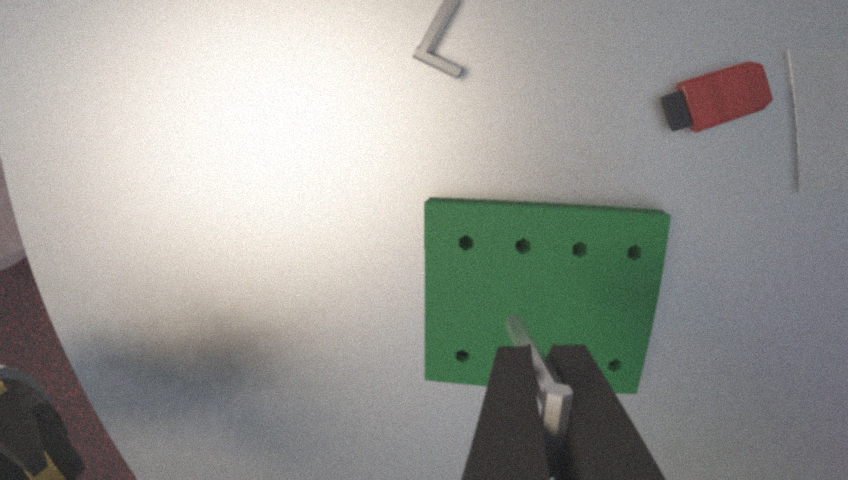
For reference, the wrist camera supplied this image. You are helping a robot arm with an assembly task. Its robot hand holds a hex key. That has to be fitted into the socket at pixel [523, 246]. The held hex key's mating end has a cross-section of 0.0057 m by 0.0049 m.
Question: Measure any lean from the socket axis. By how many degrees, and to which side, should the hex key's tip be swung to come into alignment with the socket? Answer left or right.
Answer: 11 degrees, right

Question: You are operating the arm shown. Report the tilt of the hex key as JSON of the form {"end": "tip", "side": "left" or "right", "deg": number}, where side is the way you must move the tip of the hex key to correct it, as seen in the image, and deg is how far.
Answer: {"end": "tip", "side": "right", "deg": 11}

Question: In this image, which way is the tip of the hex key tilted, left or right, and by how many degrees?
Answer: Left, 11 degrees

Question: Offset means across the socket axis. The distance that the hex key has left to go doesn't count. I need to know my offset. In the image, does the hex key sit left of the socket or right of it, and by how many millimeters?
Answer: Left of it, 3 mm

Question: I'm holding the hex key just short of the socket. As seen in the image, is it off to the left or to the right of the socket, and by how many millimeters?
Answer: To the left, 3 mm

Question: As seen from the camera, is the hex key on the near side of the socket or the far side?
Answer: far

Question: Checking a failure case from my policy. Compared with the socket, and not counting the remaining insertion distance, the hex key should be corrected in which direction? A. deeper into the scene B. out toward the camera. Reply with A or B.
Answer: B

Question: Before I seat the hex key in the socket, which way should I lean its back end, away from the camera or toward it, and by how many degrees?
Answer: Away from the camera, by 7 degrees.

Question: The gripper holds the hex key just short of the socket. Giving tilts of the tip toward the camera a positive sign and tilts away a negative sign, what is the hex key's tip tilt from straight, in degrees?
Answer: -7°
